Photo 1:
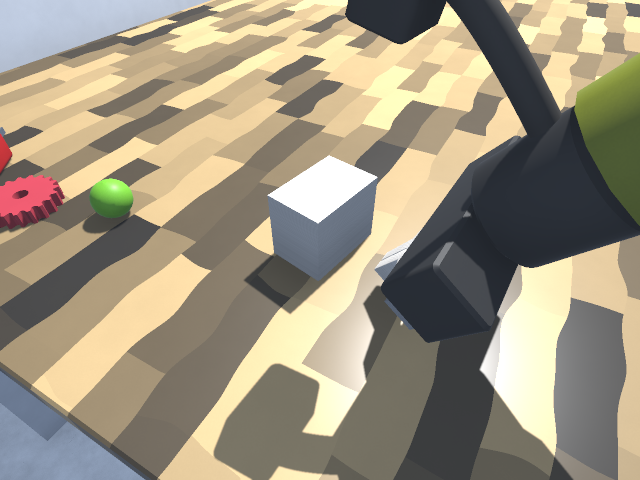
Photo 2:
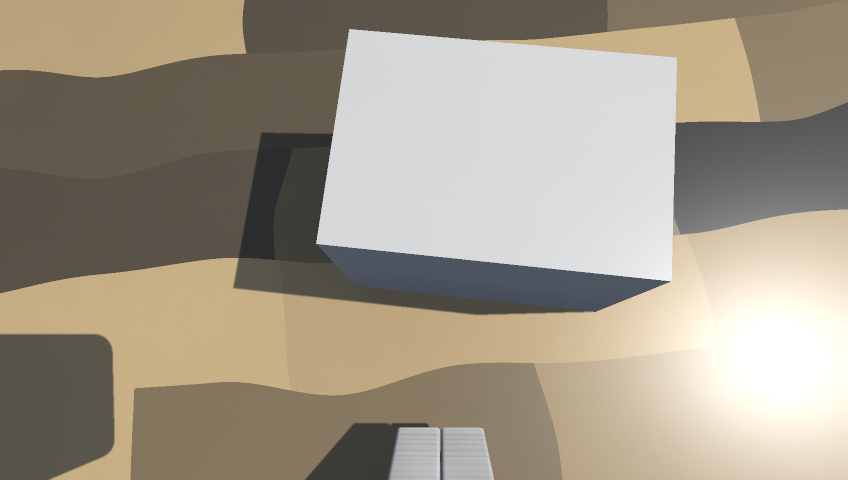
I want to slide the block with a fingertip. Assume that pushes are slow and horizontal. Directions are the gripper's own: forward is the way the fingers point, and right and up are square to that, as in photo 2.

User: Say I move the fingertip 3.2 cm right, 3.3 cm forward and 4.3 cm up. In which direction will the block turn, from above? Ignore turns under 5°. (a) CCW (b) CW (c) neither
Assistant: a

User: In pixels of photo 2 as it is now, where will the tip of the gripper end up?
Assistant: [568, 222]
